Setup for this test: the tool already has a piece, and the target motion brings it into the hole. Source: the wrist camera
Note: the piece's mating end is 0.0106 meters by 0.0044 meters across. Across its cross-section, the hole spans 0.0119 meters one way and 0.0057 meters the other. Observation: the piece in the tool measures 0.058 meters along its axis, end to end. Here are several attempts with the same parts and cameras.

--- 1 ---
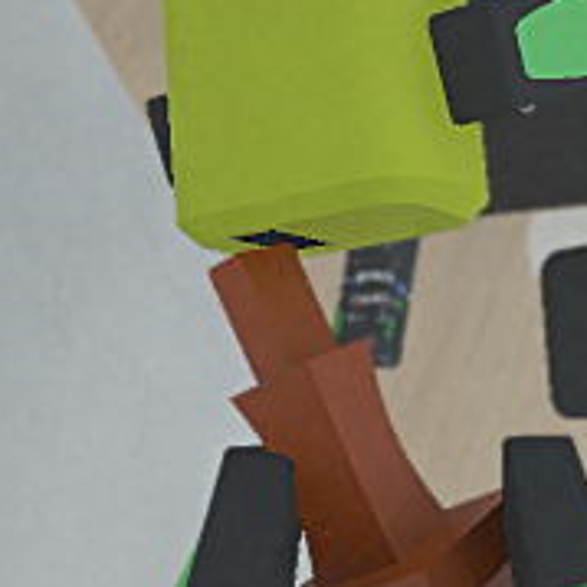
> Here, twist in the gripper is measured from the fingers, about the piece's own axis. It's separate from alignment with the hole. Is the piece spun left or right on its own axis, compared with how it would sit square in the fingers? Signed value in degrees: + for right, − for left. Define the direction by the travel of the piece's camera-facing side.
-28.2
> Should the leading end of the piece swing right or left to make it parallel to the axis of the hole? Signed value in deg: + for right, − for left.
+19.7
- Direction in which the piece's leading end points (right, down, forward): [-0.42, -0.91, 0.05]

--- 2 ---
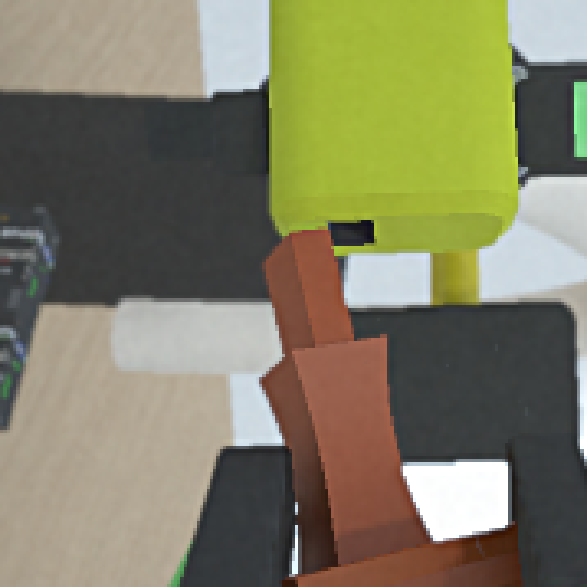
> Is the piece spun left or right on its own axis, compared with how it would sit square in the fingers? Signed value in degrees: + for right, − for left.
+22.7
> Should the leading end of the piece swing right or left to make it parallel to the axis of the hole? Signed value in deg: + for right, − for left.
+11.2
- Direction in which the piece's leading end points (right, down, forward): [-0.23, -0.95, 0.21]
